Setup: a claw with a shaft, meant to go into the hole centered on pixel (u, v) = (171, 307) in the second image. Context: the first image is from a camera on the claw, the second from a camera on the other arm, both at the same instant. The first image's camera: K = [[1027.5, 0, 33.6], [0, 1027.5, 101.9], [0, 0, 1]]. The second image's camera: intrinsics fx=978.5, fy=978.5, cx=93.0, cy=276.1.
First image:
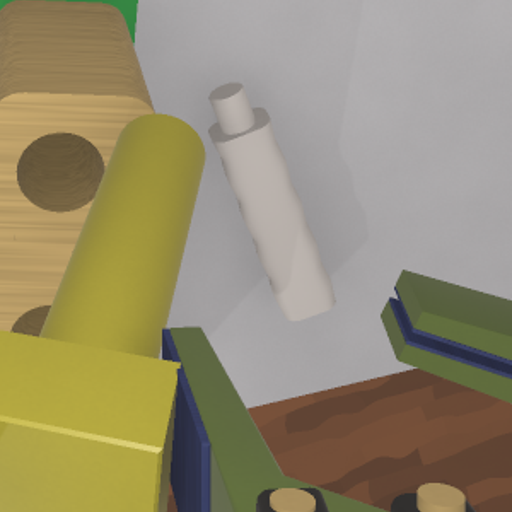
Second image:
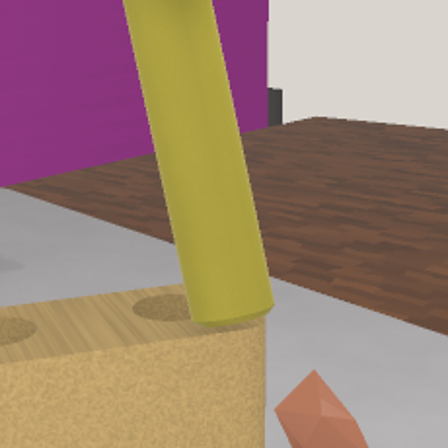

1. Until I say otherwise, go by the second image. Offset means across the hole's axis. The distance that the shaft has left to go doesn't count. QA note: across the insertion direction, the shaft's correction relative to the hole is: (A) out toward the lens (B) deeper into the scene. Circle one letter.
B

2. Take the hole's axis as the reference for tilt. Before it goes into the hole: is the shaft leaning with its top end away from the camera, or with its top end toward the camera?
away

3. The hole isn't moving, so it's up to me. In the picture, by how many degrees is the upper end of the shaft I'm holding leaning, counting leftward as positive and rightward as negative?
11°

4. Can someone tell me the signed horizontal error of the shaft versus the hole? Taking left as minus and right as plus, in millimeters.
+15 mm

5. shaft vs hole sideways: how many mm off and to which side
15 mm, right

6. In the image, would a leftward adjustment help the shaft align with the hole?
Yes
